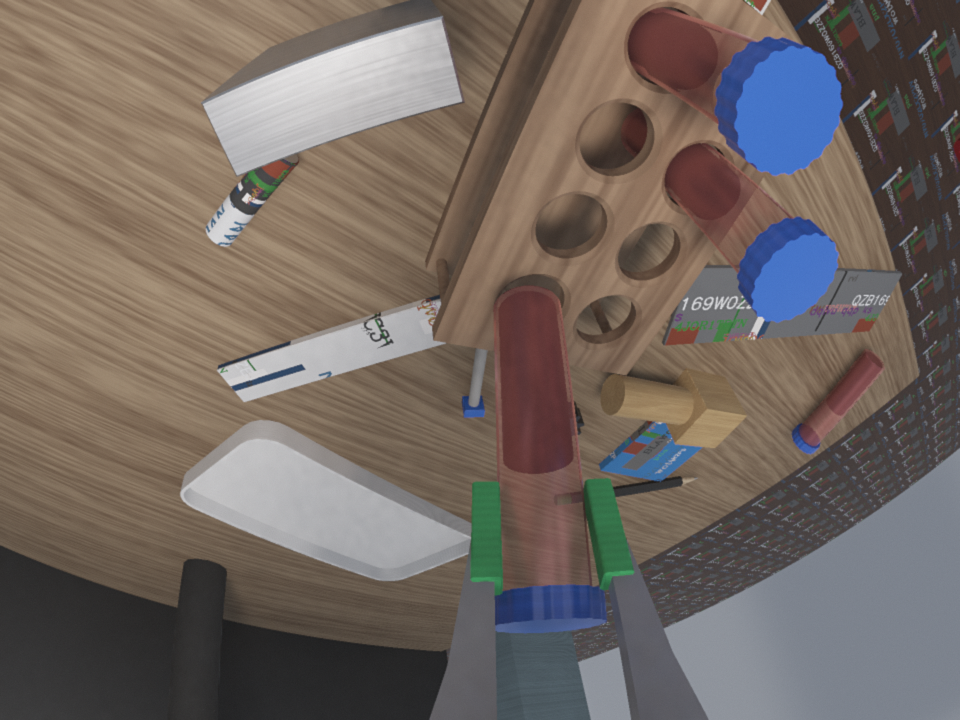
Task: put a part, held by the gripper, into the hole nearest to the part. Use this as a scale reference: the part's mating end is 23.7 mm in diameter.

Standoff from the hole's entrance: 0.008 m
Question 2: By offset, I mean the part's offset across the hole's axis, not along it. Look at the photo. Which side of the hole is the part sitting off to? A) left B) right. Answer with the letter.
A
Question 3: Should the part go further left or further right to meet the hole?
right
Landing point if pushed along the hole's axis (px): (522,293)
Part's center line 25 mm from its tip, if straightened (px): (543,357)
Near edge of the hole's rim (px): (524,280)
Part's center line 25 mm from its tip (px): (531,364)
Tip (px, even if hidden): (526,307)
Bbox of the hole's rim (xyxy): [498, 278, 565, 332]
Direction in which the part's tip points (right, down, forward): [0.00, -0.80, 0.60]
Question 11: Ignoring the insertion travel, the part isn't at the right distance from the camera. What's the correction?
Move it farther from the camera.
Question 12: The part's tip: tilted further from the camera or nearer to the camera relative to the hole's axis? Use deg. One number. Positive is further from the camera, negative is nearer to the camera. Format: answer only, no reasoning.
-5
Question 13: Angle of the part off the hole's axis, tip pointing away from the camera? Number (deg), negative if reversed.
-5
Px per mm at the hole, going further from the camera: 2.0
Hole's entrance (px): (532,306)
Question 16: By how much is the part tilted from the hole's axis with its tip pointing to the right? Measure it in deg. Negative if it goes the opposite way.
10
